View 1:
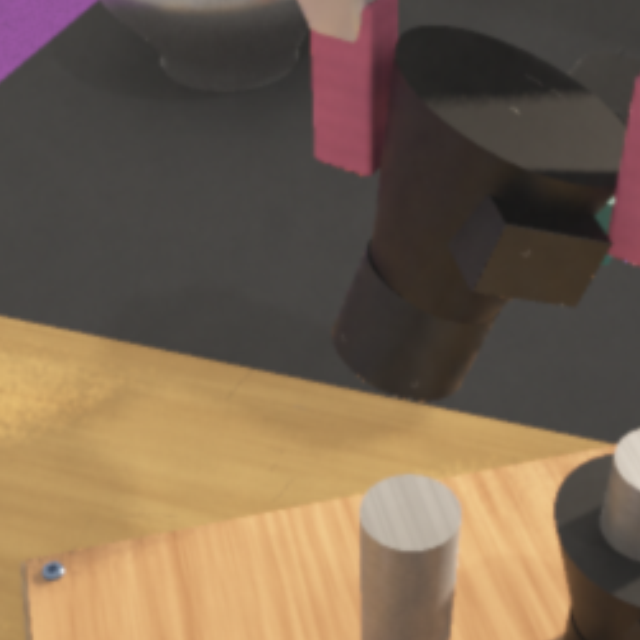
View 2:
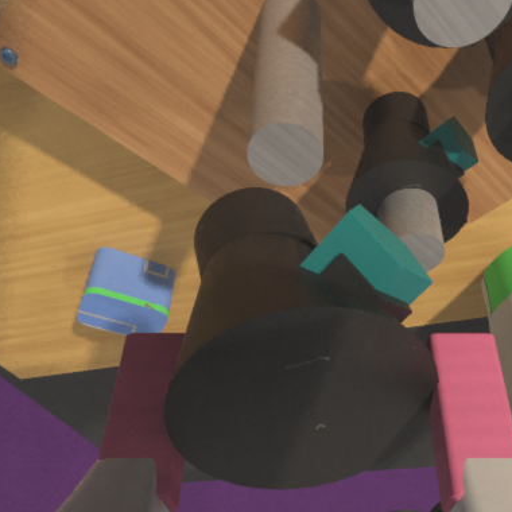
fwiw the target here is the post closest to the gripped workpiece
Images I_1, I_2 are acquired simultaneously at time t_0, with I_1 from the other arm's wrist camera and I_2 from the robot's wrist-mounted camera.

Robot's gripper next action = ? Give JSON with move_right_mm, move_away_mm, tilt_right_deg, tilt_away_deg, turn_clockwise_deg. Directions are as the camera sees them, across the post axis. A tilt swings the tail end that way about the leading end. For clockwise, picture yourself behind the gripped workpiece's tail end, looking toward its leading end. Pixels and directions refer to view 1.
{"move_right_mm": 2.7, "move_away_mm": -5.6, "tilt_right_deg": -20, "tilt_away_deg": -5, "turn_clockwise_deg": 0}
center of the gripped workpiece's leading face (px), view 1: (397, 354)
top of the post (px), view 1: (410, 511)
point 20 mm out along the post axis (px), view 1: (414, 417)
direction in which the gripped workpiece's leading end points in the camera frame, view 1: [-0.34, 0.69, 0.64]
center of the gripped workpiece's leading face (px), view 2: (251, 239)
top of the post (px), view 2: (285, 156)
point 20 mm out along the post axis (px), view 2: (282, 226)
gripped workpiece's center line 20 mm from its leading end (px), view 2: (276, 311)
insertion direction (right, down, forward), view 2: [0.00, -0.84, 0.55]
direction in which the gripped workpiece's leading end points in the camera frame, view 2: [-0.26, -0.65, 0.71]
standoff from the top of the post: 26.8 mm
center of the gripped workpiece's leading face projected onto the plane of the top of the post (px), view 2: (259, 141)
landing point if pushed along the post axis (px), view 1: (394, 484)
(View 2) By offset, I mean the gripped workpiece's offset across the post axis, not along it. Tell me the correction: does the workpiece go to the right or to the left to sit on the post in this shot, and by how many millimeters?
To the right, 5.4 millimeters
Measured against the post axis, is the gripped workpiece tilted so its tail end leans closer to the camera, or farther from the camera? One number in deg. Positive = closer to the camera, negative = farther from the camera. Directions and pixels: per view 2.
16
